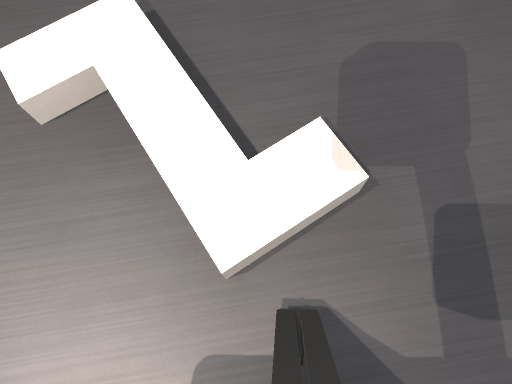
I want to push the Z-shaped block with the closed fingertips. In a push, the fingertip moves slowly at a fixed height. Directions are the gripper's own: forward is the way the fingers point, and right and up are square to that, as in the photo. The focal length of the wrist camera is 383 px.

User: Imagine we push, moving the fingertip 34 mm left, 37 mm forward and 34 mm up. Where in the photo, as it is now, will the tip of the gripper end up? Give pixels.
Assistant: (201, 169)

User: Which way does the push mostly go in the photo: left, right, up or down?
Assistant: up

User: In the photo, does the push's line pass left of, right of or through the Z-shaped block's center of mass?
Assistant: Through it

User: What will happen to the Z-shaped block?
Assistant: It slides along with almost no turn.
